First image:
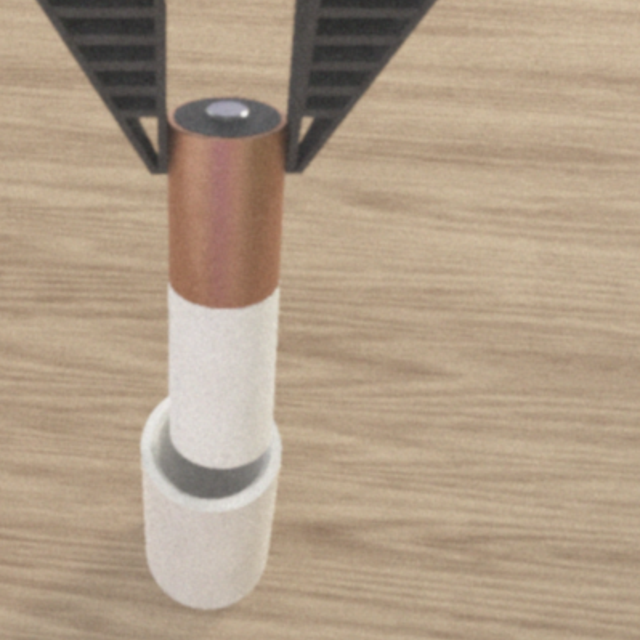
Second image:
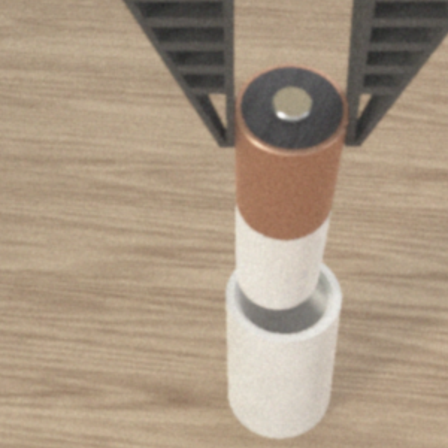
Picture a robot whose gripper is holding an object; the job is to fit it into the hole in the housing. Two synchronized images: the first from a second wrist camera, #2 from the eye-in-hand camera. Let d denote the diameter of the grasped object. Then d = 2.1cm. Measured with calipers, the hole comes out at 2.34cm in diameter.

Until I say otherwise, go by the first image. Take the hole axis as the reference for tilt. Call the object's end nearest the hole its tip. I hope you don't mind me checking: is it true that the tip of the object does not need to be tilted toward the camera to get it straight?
Yes
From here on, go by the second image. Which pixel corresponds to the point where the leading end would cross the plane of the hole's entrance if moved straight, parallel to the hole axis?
(276, 288)
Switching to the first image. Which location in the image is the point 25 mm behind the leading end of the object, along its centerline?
(222, 330)
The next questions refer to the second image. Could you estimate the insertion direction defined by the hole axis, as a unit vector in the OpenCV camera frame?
[-0.02, 0.79, 0.62]
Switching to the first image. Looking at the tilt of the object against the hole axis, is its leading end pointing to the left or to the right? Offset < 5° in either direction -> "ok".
ok
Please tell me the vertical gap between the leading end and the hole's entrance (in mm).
7
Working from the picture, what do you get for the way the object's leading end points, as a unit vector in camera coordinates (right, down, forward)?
[-0.01, 0.92, 0.39]
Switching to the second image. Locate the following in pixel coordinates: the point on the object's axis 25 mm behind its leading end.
(281, 223)
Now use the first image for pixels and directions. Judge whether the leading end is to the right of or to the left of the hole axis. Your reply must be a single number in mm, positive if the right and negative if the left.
2
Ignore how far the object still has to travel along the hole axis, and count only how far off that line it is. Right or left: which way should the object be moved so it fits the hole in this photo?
left
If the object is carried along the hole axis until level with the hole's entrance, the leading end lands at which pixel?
(219, 450)
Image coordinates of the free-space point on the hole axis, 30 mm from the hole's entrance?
(215, 356)
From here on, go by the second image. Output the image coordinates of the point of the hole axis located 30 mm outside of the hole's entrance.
(287, 211)
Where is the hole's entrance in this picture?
(283, 293)
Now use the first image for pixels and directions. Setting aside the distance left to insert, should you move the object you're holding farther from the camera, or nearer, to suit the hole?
Farther
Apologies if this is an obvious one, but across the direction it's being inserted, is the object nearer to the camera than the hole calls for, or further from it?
nearer
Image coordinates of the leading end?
(220, 431)
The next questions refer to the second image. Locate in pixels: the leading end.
(277, 270)
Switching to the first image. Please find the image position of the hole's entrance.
(211, 444)
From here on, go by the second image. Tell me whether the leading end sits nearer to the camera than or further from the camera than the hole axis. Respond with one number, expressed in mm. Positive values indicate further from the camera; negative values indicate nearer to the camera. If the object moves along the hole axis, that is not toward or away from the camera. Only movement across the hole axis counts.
1
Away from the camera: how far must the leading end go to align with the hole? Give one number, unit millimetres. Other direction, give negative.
-1
